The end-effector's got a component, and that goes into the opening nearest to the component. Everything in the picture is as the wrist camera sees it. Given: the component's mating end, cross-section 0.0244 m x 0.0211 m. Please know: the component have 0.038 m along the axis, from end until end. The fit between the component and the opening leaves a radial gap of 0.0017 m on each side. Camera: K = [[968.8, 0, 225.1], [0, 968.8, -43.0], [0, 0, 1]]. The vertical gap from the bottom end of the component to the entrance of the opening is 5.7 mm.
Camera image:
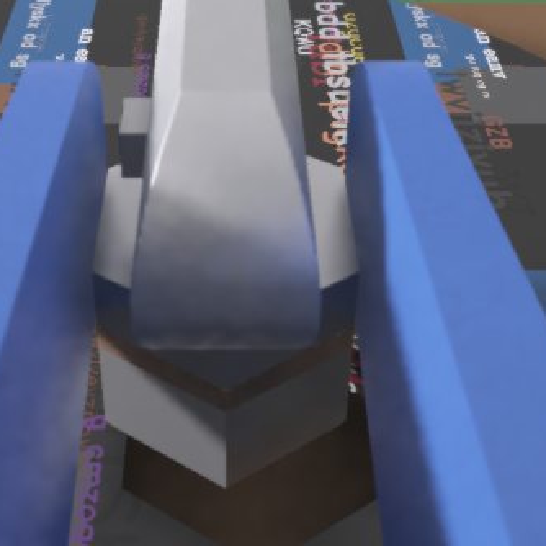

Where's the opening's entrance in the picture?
(256, 417)
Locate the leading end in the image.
(225, 370)
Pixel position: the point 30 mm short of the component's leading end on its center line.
(225, 112)
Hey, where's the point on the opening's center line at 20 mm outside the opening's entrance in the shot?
(259, 264)
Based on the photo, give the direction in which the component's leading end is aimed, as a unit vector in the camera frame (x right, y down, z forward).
[0.00, 0.88, 0.47]
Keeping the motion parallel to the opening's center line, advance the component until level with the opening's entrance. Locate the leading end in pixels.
(225, 410)
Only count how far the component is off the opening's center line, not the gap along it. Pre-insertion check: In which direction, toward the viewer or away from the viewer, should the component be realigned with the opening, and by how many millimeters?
Toward the viewer, 0.7 mm
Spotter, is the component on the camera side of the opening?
No
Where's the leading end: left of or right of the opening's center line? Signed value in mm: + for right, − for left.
-2.9
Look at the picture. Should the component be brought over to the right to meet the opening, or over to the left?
right
